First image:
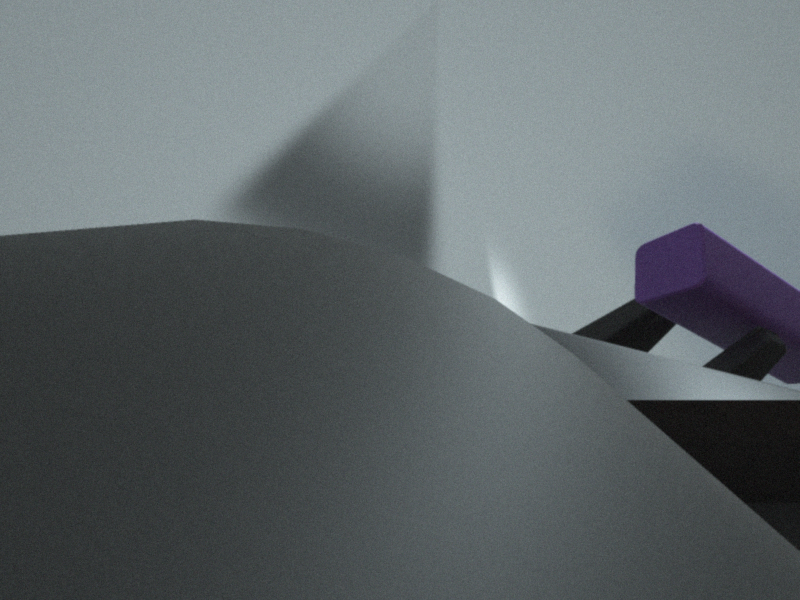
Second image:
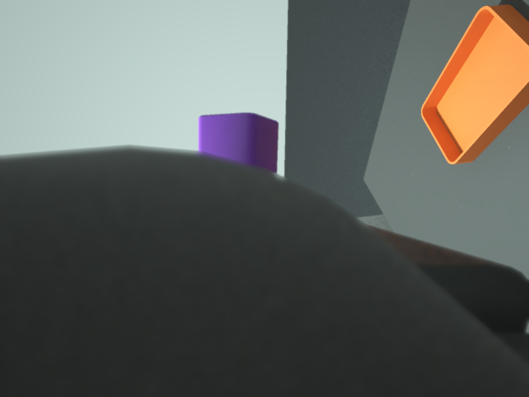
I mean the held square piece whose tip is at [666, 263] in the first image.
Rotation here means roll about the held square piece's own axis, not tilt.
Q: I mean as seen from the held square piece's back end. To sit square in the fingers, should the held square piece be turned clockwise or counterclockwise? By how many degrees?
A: 27° clockwise

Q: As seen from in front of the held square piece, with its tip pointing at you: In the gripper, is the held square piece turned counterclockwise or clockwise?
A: clockwise
